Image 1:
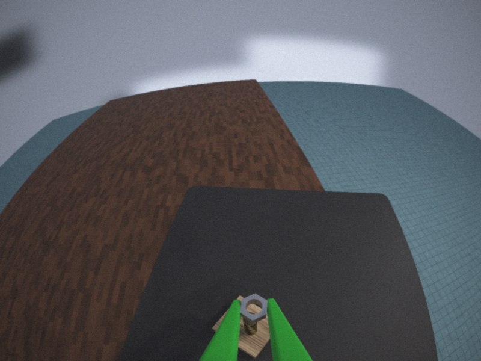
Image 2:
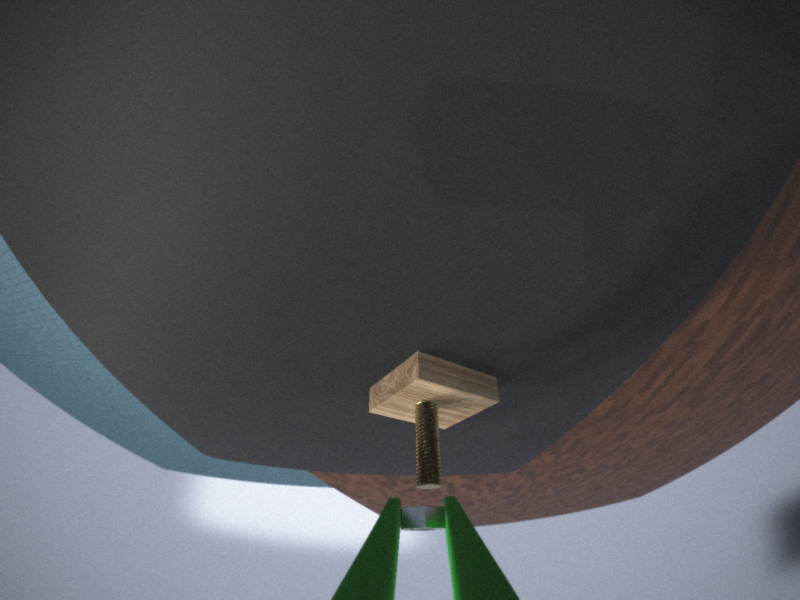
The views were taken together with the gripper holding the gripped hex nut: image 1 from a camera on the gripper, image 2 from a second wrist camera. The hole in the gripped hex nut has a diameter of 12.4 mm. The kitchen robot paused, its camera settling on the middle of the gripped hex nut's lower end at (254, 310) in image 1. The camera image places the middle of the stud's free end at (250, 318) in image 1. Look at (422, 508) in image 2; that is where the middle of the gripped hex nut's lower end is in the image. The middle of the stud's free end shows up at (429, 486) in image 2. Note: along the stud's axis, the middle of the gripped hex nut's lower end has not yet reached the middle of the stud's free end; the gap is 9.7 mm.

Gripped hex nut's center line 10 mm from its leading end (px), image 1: (253, 306)
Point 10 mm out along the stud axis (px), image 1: (249, 315)
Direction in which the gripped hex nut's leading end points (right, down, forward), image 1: [0.05, 0.79, 0.62]
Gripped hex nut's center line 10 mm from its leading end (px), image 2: (422, 529)
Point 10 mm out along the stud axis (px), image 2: (429, 507)
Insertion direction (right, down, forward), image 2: [0.00, -0.77, 0.64]
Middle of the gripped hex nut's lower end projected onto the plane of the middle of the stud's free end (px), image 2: (422, 488)
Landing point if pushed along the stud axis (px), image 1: (254, 314)

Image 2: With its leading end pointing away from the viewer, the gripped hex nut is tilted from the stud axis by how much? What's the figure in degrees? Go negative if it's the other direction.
0

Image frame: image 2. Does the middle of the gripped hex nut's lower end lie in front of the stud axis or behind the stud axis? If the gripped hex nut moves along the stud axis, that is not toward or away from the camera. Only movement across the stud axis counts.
Behind
